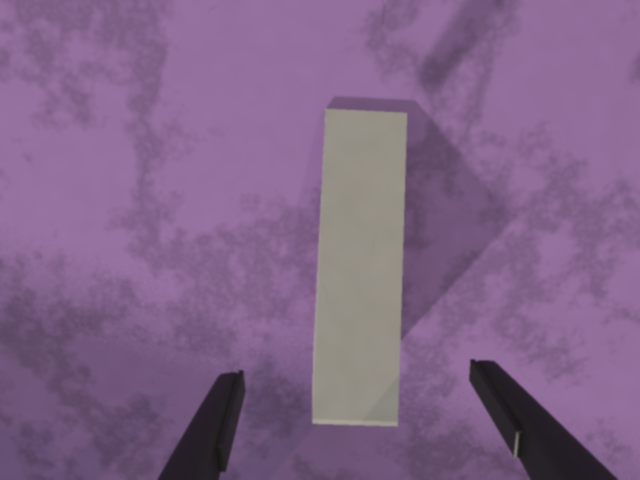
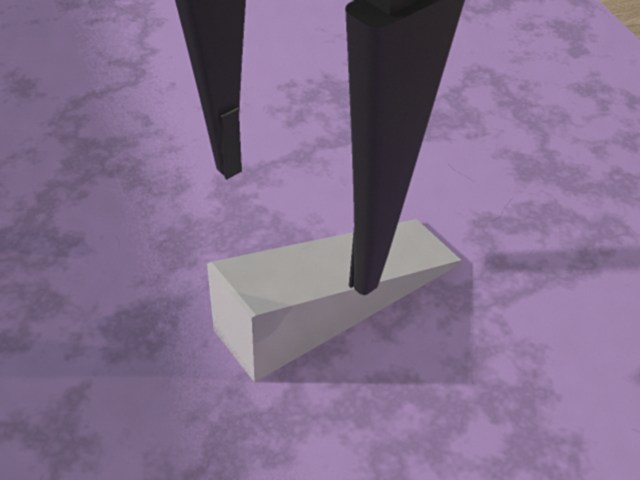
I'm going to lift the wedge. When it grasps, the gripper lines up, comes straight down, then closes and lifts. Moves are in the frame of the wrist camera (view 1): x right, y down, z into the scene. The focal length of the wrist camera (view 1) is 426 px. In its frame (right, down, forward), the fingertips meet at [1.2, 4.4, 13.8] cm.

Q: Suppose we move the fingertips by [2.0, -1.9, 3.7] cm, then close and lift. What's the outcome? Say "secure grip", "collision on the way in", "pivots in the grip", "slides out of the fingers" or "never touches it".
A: secure grip
